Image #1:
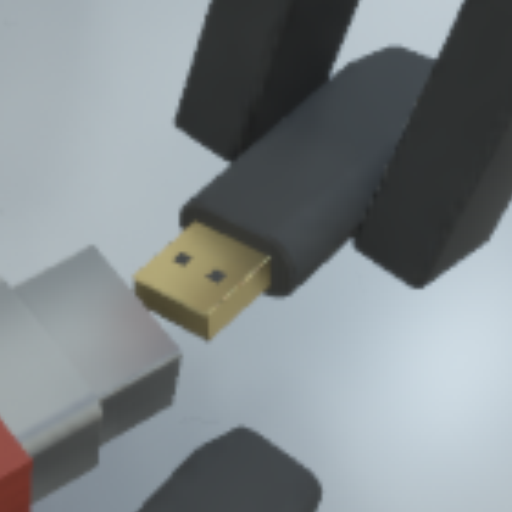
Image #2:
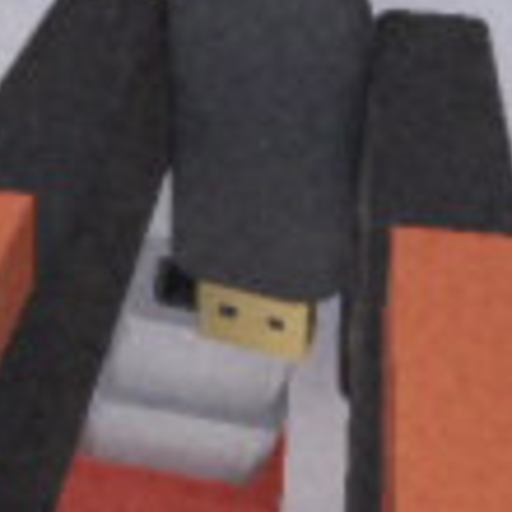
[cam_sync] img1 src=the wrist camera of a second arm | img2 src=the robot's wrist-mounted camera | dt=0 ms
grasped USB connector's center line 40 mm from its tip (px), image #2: [269, 53]
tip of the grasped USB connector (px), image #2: [256, 336]
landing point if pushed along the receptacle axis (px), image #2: [252, 346]
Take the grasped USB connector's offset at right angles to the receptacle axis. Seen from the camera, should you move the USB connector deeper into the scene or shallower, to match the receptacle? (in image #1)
Deeper
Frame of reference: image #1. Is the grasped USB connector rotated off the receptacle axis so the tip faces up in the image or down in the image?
down
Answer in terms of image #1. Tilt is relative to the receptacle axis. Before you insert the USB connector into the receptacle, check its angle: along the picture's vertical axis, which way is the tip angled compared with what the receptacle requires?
Down
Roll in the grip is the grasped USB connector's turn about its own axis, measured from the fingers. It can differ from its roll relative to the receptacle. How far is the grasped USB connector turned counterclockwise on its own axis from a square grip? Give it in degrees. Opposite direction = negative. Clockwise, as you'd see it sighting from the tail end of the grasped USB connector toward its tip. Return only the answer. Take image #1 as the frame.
-12
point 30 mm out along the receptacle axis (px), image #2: [290, 102]
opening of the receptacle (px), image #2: [219, 290]
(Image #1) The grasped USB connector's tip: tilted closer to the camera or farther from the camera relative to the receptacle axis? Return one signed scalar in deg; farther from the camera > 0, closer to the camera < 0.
-7
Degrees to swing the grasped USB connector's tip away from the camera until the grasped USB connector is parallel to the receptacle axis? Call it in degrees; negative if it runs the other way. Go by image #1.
7
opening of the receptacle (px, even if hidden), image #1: [132, 326]
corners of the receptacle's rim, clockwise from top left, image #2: [167, 262], [274, 284], [272, 319], [162, 297]
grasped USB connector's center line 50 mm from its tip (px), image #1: [420, 85]
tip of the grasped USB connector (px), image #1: [169, 309]
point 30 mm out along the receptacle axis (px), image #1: [319, 221]
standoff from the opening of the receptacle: 2 mm
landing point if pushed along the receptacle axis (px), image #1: [157, 316]
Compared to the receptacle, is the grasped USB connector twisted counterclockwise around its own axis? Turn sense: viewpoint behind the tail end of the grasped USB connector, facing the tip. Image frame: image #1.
no
